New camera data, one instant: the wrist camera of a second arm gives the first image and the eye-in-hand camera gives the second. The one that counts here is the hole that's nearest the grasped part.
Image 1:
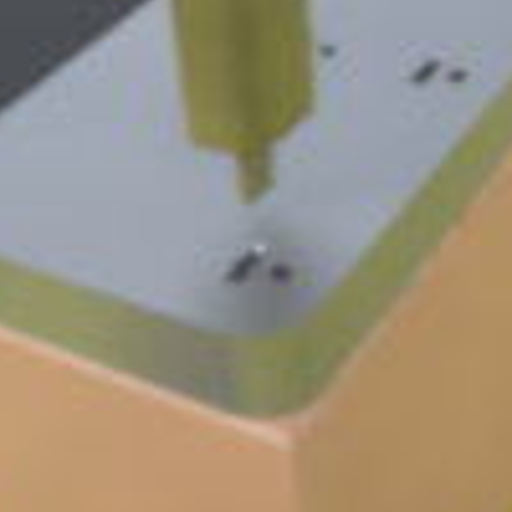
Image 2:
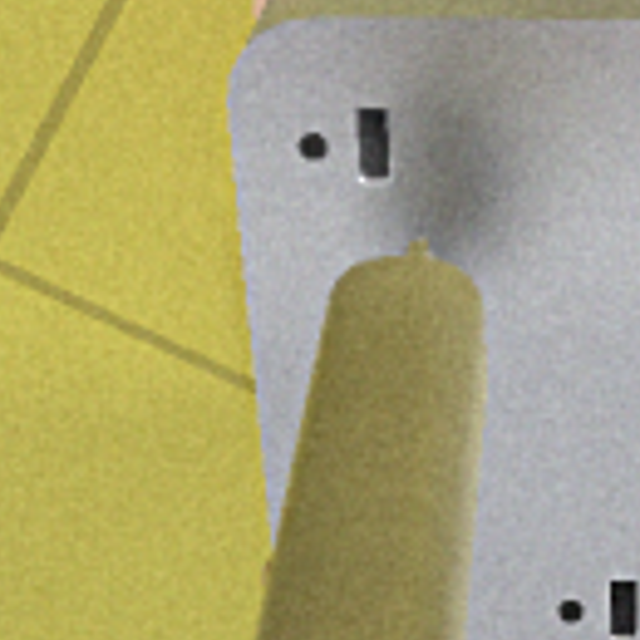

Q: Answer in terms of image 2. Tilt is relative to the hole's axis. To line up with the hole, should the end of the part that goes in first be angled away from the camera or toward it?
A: away
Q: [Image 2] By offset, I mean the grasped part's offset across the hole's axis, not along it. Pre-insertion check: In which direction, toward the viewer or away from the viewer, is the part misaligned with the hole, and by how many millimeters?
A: Away from the viewer, 7.1 mm
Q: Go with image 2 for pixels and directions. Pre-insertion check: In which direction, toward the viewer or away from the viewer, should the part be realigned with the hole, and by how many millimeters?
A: Toward the viewer, 7.1 mm
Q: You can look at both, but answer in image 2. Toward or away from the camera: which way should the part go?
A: Toward the camera
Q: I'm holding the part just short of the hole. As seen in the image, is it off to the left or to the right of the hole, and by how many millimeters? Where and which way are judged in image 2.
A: To the right, 5.4 mm
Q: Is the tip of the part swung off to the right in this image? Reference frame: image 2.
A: No.
